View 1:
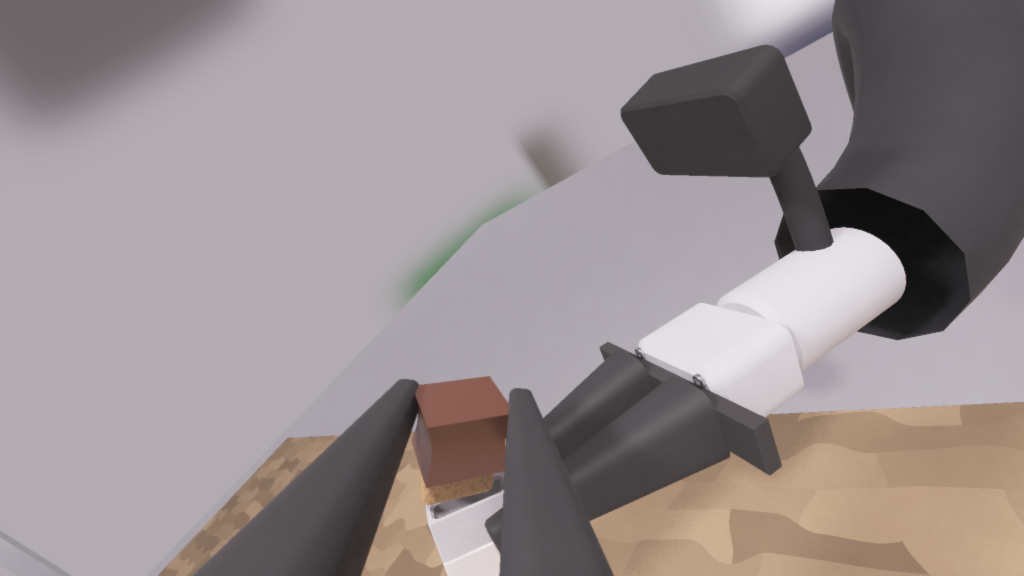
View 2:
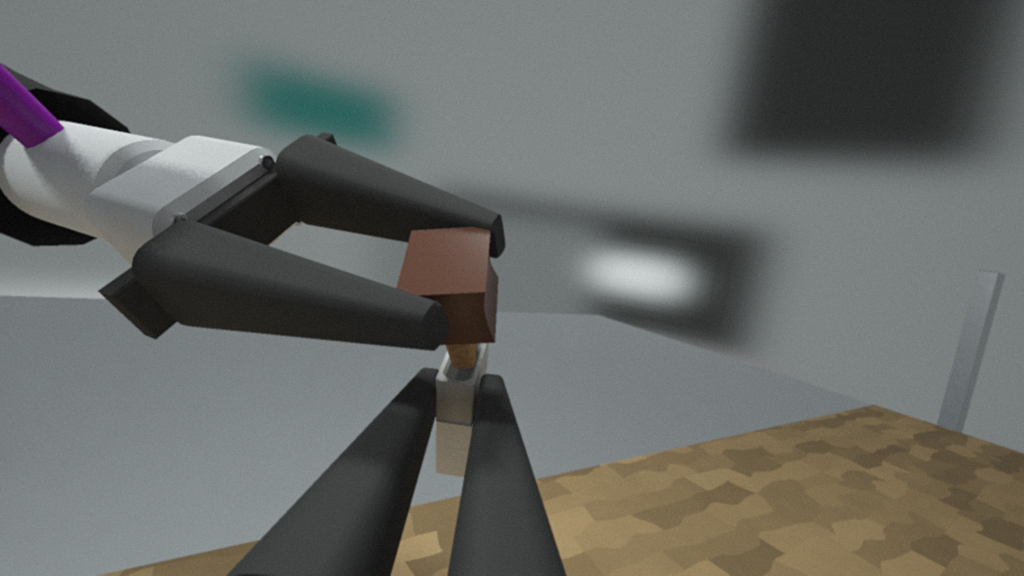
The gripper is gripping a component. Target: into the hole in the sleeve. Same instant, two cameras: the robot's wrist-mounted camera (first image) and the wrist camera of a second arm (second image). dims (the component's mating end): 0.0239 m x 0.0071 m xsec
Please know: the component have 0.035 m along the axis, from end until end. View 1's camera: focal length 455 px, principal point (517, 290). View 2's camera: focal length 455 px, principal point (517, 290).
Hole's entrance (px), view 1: (467, 496)
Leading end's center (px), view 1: (456, 490)
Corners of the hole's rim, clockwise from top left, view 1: (431, 504), (498, 475), (504, 488), (434, 518)
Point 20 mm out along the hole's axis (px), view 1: (450, 446)
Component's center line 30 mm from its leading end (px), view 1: (461, 412)
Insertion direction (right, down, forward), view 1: [0.25, 0.93, 0.27]
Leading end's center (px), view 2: (466, 339)
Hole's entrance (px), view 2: (464, 353)
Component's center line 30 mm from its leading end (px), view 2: (448, 271)
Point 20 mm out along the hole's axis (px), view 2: (467, 299)
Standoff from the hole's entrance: 3.8 mm
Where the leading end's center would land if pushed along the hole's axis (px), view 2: (466, 348)
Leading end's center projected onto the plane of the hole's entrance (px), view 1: (460, 500)
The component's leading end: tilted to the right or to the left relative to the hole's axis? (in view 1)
Left
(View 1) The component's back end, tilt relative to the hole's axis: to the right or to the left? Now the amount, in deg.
Right, 18°
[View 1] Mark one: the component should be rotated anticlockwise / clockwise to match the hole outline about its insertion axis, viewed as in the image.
clockwise
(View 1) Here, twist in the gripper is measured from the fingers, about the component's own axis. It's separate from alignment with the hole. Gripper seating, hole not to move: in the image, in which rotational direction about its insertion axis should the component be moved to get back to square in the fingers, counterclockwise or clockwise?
Clockwise
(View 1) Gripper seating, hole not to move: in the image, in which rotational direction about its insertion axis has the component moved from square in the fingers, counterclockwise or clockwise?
Counterclockwise
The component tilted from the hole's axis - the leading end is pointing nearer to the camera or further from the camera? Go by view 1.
Further
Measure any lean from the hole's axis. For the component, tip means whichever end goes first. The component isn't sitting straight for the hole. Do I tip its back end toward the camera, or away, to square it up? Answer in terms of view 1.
Away
